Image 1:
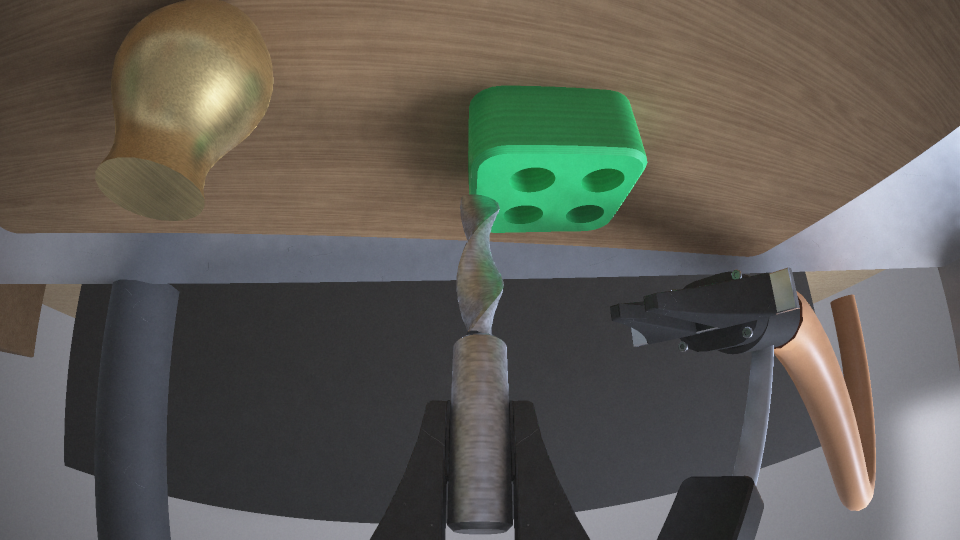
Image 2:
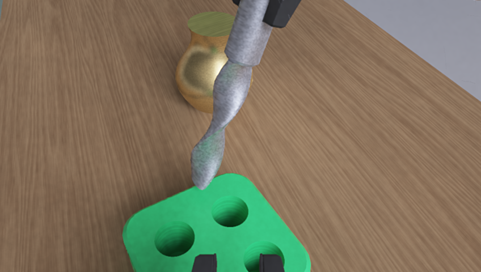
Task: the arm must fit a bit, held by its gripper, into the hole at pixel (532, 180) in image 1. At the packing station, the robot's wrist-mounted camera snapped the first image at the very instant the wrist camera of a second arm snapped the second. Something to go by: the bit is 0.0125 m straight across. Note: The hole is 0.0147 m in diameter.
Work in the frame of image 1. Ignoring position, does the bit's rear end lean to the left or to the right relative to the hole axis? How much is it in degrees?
left, 0.4°

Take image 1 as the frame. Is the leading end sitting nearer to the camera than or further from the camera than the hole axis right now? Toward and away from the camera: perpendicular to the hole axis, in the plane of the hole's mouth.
further

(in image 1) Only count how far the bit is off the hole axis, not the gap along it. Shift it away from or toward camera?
Toward

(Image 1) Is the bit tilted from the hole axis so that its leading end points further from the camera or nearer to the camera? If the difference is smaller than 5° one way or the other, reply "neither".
further
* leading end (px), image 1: [480, 201]
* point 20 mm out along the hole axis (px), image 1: [539, 237]
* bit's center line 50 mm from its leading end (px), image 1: [480, 335]
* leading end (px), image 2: [198, 179]
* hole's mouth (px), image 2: [229, 210]
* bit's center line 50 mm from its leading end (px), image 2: [238, 67]
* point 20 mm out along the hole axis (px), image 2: [231, 178]
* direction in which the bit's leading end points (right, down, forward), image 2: [-0.32, 0.82, 0.47]
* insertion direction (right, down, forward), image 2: [-0.04, 0.71, 0.70]
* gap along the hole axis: 4.7 mm
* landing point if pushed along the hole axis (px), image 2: [198, 186]
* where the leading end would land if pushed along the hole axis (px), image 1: [479, 189]
